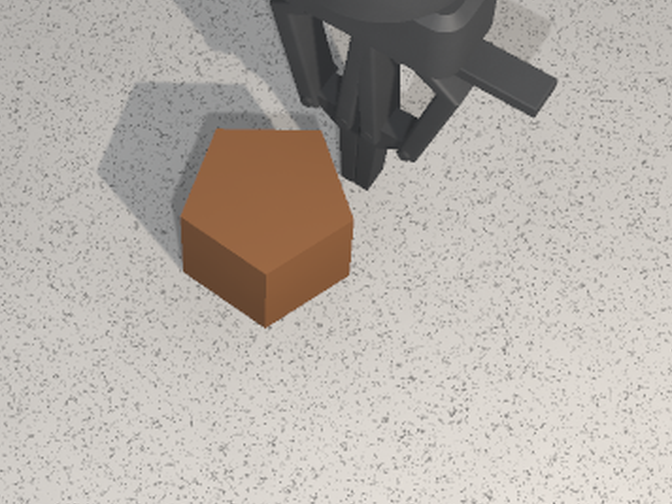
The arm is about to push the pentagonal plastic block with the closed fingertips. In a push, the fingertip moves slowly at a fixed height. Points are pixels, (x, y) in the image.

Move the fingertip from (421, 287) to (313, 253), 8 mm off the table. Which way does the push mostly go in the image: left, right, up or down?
left

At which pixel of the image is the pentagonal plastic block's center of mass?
(267, 222)

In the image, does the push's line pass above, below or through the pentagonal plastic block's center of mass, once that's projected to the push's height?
Through it

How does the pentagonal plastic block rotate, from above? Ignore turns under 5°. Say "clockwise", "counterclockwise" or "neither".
neither
